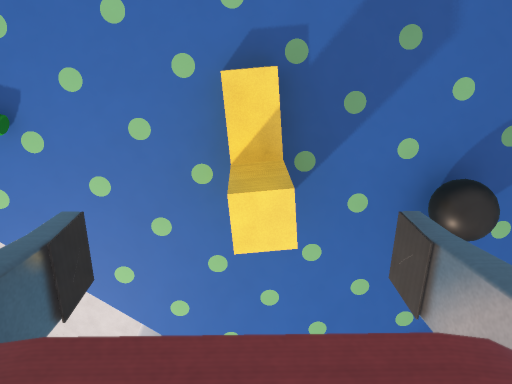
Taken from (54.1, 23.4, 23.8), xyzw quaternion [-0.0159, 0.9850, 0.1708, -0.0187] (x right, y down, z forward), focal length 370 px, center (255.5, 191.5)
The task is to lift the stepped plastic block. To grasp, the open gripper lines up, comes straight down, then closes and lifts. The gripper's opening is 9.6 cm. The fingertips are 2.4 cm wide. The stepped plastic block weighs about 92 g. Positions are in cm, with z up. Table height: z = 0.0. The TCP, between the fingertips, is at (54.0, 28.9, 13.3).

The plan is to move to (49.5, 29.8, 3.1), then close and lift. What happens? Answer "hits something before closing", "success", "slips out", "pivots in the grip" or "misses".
hits something before closing

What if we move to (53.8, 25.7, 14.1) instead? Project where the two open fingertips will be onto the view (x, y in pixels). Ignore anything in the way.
(71, 152) and (428, 154)

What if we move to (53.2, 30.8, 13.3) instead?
(119, 296) and (406, 294)

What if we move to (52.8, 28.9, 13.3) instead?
(126, 247) and (427, 246)

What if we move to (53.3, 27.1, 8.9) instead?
(143, 154) and (375, 155)
